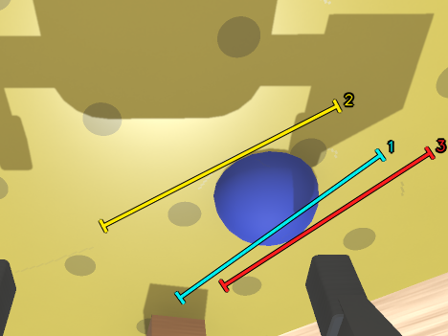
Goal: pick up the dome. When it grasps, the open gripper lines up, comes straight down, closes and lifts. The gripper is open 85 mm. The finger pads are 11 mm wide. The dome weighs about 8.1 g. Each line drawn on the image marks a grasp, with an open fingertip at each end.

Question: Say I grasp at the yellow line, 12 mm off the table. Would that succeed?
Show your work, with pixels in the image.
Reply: Open fingertips: [103, 226] and [337, 106]
Way in: clear.
Between the pads: nothing. They close 9 mm to the side of it.
Answer: No
